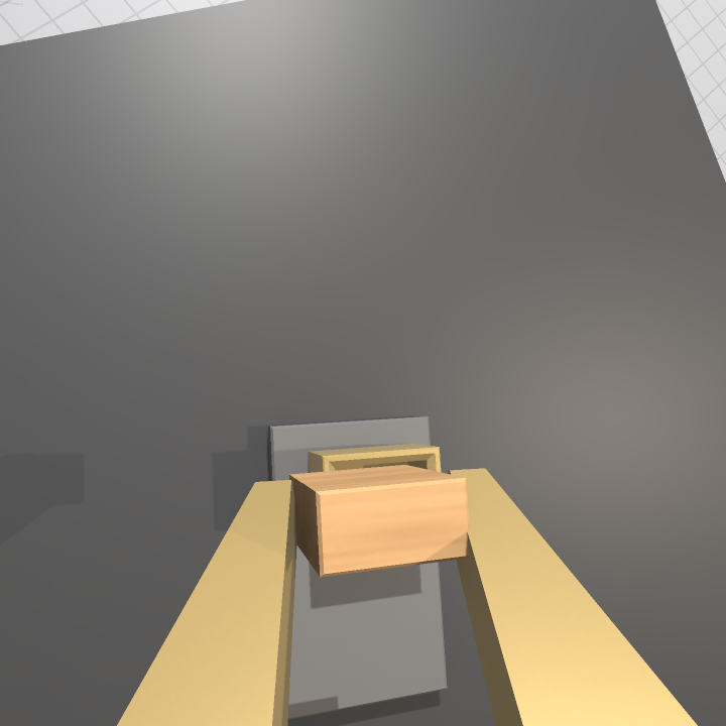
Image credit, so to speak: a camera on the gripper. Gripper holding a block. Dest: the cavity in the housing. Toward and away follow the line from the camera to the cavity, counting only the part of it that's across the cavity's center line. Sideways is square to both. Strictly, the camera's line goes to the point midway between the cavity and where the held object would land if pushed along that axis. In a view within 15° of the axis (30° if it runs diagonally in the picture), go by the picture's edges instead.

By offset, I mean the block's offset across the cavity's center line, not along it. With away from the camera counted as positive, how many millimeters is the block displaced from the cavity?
-18.8 mm
